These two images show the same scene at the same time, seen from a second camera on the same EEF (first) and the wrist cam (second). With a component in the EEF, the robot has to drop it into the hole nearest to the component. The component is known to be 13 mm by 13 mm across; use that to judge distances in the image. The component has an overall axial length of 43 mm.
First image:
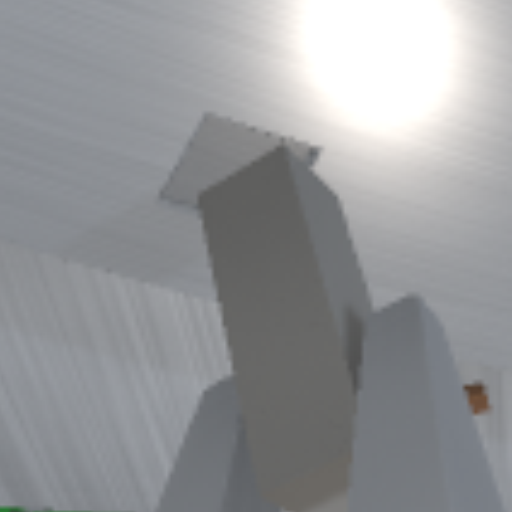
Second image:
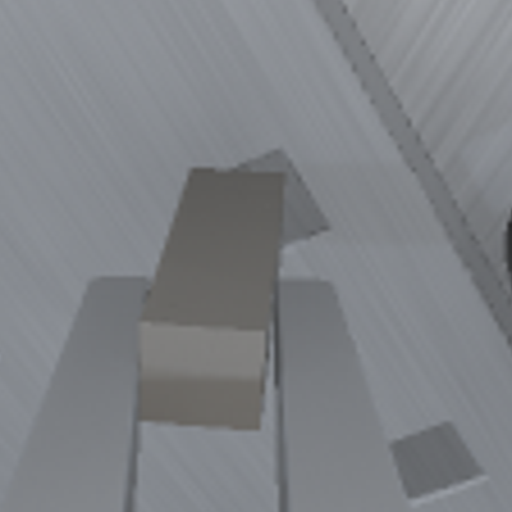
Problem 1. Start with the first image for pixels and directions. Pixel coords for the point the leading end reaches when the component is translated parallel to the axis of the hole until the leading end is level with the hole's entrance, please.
(265, 177)
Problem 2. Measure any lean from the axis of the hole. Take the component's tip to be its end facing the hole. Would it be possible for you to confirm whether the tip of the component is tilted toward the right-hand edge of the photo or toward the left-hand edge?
It is tilted toward the left-hand edge.
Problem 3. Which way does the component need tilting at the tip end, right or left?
Right
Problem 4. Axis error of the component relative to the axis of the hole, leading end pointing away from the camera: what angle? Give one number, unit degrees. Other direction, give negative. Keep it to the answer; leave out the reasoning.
-6.0
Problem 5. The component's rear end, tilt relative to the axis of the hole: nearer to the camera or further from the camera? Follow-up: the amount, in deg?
6.0° further
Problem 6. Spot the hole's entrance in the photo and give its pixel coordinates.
(237, 178)
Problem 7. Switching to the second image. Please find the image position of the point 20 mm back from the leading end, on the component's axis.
(222, 279)
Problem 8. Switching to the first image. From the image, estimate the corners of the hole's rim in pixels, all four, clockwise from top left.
(208, 118), (315, 152), (264, 233), (161, 202)
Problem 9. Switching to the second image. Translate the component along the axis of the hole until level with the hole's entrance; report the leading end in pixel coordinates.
(238, 199)
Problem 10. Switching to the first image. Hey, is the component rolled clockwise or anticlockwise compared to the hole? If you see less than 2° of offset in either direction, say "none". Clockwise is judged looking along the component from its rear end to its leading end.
Clockwise
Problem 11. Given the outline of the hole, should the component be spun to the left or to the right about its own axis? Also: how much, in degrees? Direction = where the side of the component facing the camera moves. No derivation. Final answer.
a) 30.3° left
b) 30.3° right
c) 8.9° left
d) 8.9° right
a
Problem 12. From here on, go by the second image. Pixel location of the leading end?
(236, 212)
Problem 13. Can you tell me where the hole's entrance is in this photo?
(258, 212)
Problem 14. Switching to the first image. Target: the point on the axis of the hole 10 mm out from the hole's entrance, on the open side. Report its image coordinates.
(244, 231)
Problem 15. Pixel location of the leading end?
(268, 196)
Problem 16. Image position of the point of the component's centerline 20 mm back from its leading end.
(301, 320)
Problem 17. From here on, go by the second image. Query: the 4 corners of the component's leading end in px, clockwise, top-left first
(190, 167), (286, 172), (281, 256), (188, 250)
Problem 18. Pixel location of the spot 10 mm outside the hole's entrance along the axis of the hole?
(253, 251)
